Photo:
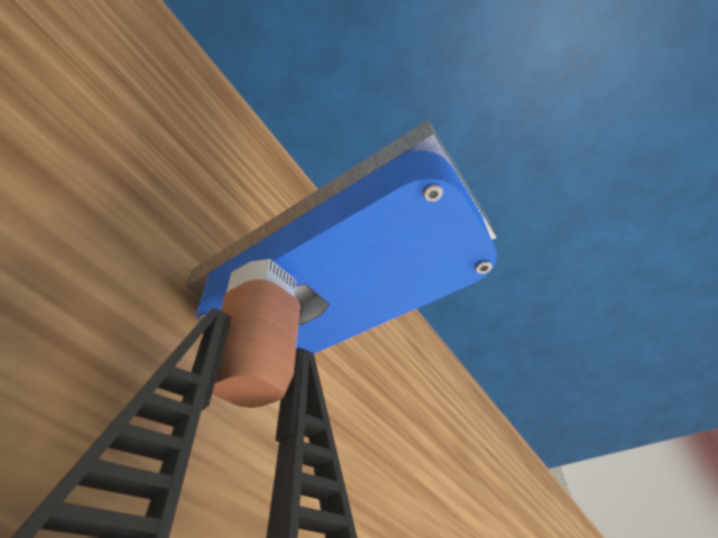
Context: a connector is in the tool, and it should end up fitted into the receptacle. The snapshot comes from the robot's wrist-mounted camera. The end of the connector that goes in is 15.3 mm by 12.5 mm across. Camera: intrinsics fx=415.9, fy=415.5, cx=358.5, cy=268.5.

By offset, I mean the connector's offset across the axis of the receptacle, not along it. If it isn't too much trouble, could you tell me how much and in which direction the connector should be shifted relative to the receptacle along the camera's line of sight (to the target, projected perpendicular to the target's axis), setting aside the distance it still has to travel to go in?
10.5 mm away from the camera
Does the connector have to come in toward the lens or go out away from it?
out
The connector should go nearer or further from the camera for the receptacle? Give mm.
Further, 10.5 mm.
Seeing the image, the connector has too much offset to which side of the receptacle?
The left
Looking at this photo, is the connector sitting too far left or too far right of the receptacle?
It's sitting too far left.
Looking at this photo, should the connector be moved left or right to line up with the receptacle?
It should be moved right.
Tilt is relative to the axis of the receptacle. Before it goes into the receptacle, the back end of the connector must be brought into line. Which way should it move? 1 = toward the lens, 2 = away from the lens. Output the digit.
1
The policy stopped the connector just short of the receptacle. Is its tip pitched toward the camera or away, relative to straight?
Its tip is pitched toward the camera.
